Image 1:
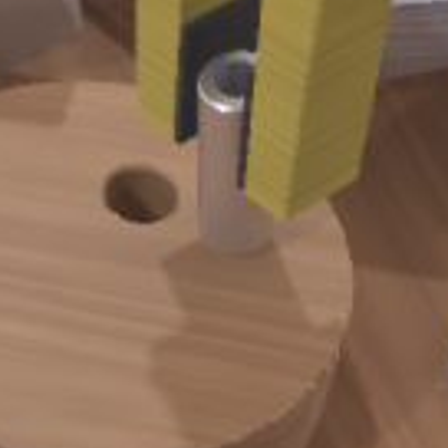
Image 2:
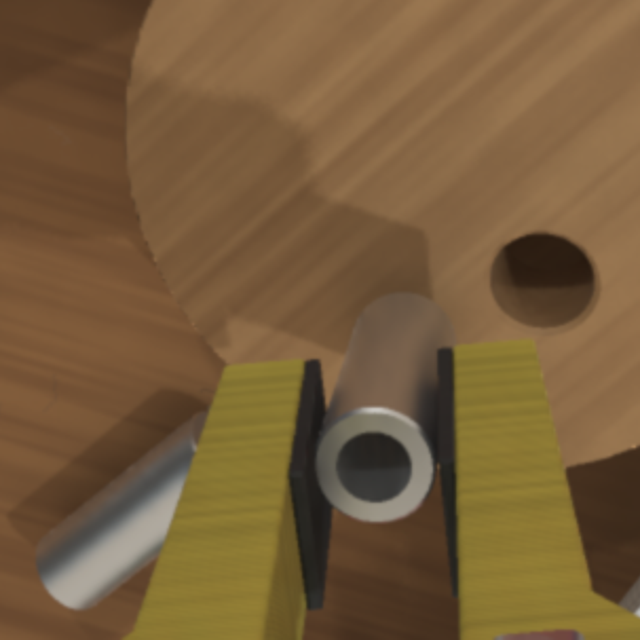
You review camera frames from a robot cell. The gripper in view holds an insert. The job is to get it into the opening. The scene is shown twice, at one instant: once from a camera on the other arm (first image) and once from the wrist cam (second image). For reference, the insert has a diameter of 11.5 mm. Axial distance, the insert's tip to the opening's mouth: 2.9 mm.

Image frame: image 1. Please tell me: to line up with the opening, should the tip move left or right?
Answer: left
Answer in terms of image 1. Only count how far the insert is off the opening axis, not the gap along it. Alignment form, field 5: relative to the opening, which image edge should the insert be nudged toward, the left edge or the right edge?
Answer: Left edge
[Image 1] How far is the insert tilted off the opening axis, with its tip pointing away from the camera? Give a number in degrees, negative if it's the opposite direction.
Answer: 3
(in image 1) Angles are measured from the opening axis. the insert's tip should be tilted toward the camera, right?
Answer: yes
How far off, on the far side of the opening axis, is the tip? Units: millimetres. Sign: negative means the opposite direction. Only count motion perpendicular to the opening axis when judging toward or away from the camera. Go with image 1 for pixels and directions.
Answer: -6.4
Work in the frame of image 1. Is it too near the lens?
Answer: Yes
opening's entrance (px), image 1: (141, 193)
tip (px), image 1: (235, 225)
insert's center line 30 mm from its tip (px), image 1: (239, 80)
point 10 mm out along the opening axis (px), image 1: (149, 146)
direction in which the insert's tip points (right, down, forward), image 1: [0.15, 0.53, 0.84]
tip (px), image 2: (404, 341)
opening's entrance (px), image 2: (541, 283)
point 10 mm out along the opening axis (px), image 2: (536, 328)
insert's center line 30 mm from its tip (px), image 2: (374, 466)
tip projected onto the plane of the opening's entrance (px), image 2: (407, 328)
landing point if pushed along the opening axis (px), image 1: (232, 238)
